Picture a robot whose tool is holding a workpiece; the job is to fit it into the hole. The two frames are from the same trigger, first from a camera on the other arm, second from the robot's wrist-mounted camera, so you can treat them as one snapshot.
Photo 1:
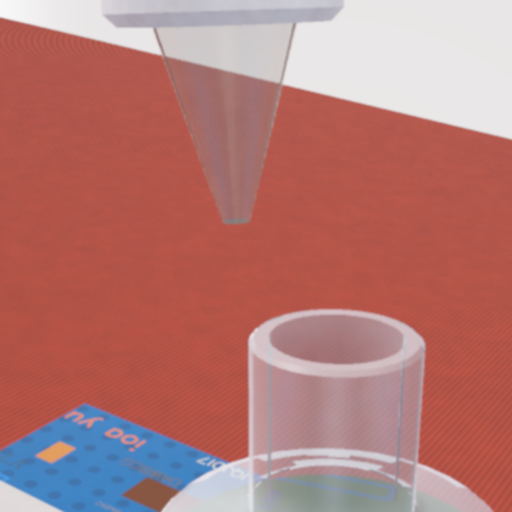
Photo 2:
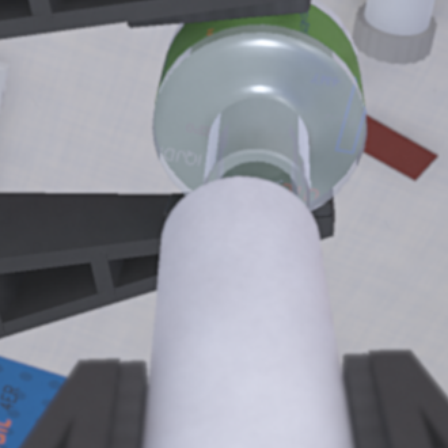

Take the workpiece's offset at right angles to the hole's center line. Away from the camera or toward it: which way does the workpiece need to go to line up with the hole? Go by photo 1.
away
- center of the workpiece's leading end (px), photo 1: [236, 221]
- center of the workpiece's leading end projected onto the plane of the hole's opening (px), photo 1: [237, 339]
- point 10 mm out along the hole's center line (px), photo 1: [340, 224]
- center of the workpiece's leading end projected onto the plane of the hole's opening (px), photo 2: [240, 145]
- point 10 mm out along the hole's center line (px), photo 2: [254, 237]
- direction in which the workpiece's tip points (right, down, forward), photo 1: [0.03, 0.95, 0.32]
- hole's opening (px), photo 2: [256, 197]
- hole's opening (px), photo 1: [337, 337]
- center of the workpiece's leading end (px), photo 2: [238, 184]
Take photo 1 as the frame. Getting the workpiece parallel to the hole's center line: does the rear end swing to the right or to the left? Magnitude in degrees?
right, 3°
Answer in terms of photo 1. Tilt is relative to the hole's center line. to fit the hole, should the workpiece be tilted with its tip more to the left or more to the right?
left
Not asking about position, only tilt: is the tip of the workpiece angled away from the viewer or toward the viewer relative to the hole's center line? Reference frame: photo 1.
toward
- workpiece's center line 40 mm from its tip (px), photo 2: [244, 371]
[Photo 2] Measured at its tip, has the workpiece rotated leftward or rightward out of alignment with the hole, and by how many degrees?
Leftward, 3°
